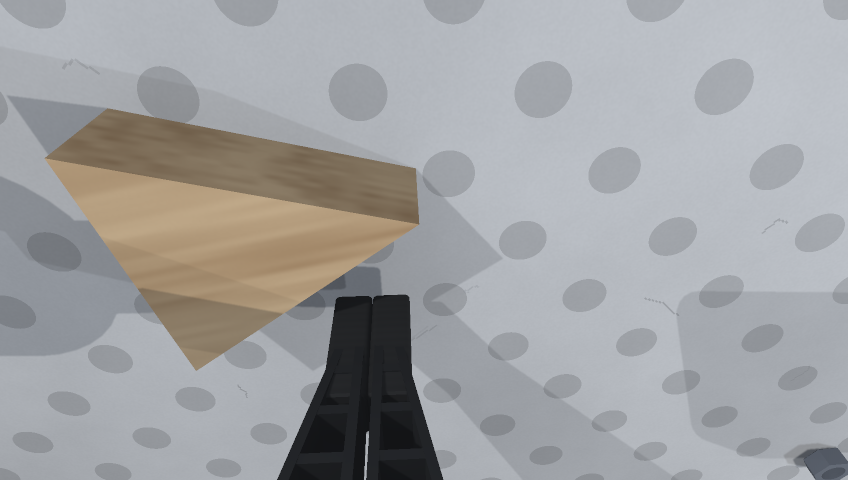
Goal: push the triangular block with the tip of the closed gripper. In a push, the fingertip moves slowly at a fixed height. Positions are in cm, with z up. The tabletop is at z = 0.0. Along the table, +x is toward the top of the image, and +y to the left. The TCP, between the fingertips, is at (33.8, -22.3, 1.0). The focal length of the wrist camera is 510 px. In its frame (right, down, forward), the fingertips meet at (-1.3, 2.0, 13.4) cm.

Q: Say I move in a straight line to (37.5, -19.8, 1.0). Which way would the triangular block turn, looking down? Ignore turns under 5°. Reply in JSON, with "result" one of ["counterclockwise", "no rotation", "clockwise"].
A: {"result": "counterclockwise"}

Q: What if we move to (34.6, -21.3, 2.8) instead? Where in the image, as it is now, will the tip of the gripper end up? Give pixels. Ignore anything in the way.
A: (326, 345)
